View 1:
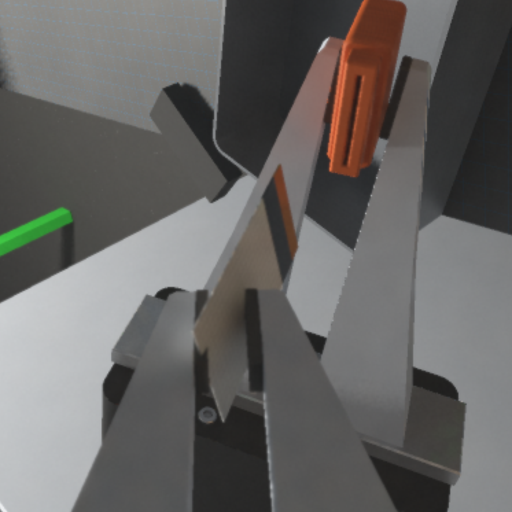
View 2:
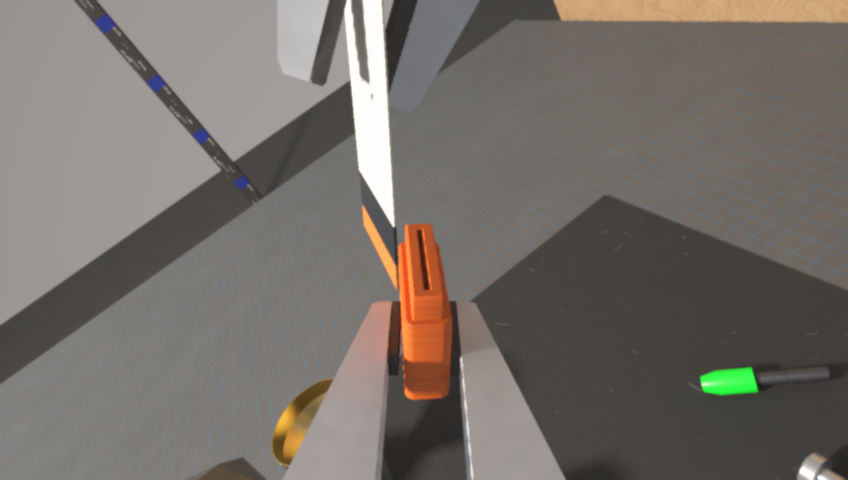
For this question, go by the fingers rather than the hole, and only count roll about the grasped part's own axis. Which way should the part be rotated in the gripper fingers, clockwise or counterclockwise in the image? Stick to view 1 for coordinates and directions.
Clockwise
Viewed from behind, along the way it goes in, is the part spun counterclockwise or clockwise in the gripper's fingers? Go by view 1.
counterclockwise
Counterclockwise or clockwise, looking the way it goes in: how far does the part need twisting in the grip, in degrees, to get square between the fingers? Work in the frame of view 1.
clockwise, 12 degrees
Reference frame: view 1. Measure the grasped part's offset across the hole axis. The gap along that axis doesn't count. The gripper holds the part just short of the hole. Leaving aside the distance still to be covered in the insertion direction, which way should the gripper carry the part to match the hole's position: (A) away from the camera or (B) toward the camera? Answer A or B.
B
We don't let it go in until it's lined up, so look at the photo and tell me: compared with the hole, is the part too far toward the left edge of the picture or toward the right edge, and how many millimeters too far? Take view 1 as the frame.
Toward the left edge, 4.8 mm
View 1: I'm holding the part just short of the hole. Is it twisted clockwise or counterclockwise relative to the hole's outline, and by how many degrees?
Counterclockwise, 15 degrees.
